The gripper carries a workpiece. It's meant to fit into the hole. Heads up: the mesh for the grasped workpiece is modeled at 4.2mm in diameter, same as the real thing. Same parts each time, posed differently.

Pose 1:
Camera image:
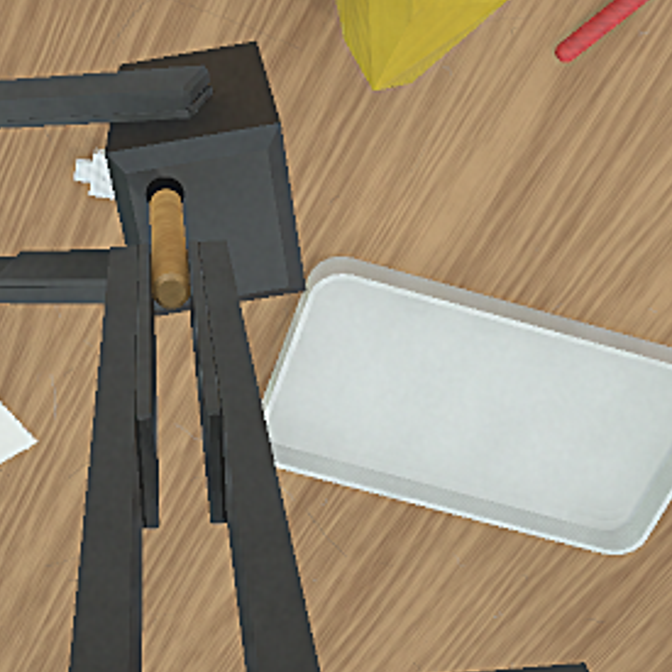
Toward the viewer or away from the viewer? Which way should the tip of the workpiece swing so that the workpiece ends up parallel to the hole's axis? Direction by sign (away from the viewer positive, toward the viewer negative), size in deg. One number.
-6

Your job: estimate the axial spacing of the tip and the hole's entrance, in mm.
0.3 mm

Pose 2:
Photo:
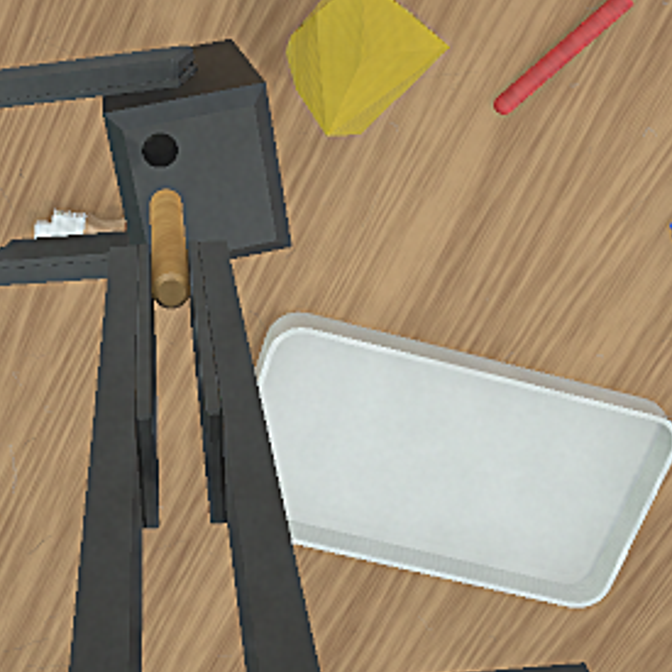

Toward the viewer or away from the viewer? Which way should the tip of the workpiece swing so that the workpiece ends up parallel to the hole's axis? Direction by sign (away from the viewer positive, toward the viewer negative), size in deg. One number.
0

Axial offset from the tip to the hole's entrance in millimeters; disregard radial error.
Can't tell exactly when looking along the axis: roughly 8 to 24 mm. A side view would settle it.

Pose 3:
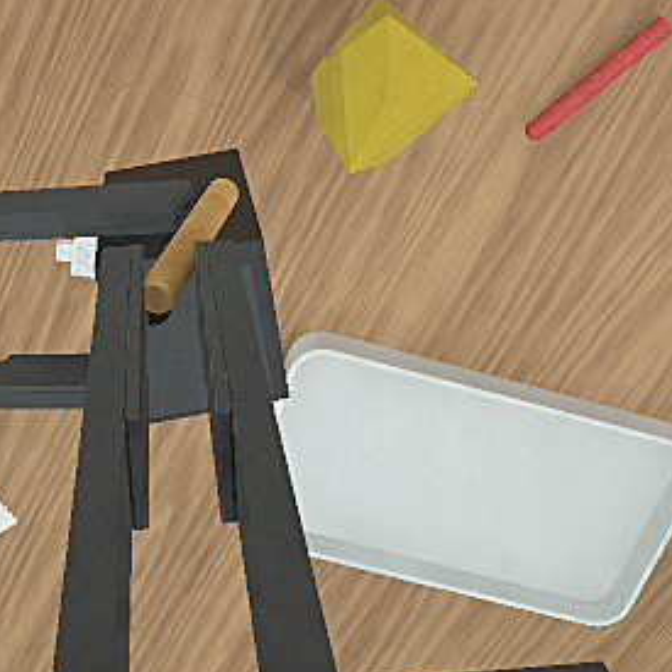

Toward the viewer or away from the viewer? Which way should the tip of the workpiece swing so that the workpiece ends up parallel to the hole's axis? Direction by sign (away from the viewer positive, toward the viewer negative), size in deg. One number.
0

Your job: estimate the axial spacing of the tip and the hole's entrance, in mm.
0.9 mm

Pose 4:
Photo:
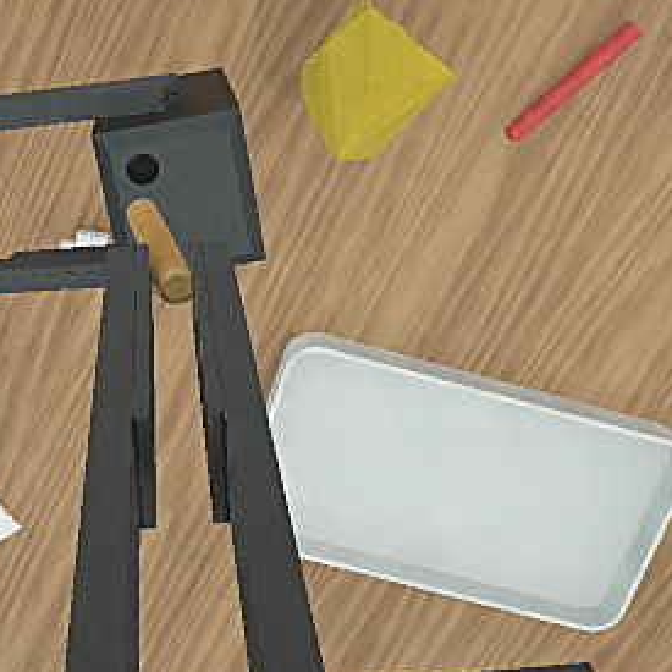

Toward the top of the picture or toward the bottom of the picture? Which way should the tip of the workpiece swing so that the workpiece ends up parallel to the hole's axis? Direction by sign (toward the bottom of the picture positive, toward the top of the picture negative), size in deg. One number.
-2

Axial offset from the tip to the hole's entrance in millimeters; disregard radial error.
Can't tell exactly when looking along the axis: roughly 21 to 39 mm. A side view would settle it.

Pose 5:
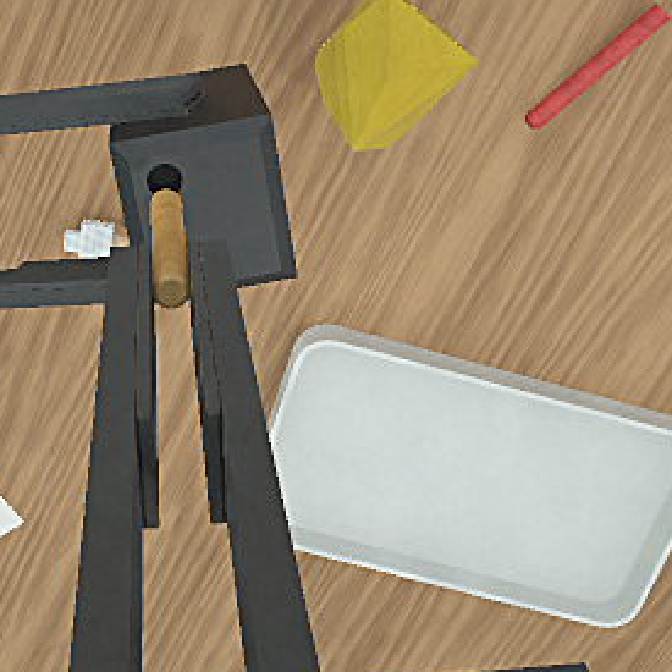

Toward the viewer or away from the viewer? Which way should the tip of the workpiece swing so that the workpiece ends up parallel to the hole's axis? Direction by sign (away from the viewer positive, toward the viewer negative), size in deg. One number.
0

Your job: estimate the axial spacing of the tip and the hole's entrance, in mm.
10.9 mm

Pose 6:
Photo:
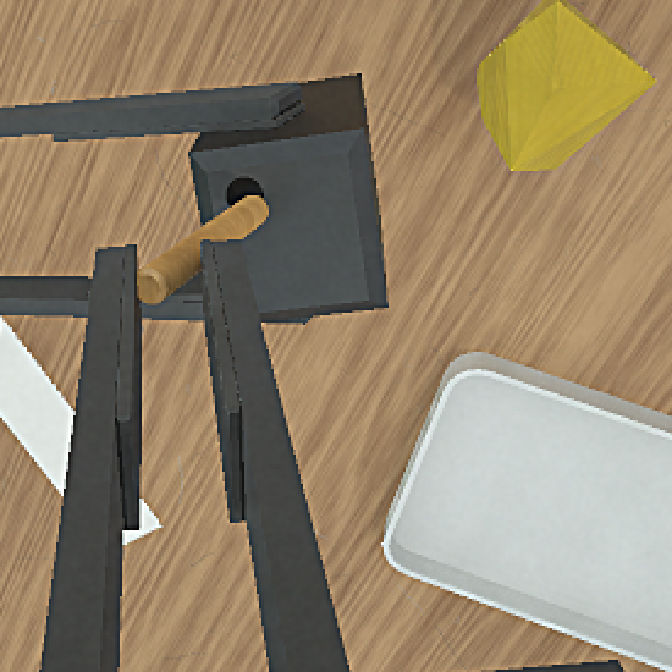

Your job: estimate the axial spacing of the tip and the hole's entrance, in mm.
2.1 mm

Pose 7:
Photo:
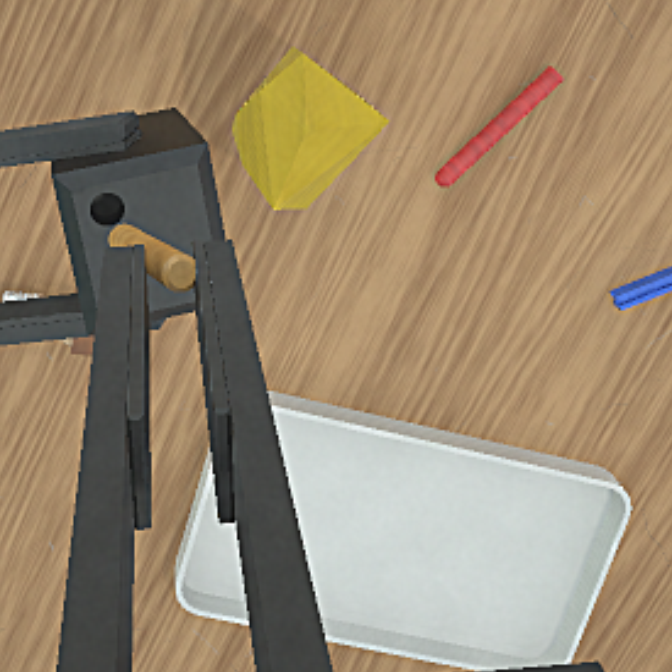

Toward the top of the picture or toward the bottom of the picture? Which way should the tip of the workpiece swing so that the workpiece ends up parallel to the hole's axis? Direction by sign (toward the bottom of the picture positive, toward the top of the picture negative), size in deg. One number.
-7

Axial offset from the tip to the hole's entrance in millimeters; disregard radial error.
Can't tell exactly when looking along the axis: roughly 11 to 28 mm. A side view would settle it.

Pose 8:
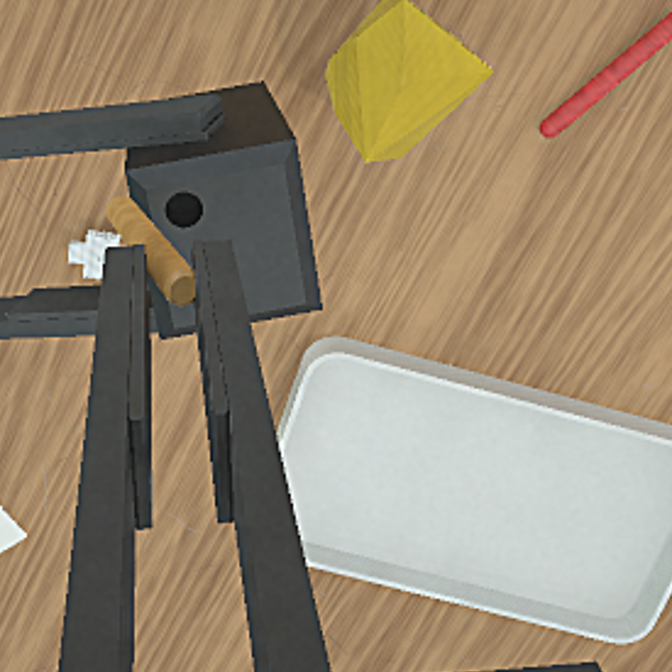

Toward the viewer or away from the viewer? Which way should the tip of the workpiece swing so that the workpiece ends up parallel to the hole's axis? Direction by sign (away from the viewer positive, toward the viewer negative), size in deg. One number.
-2

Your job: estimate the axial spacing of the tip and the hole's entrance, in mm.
2.5 mm
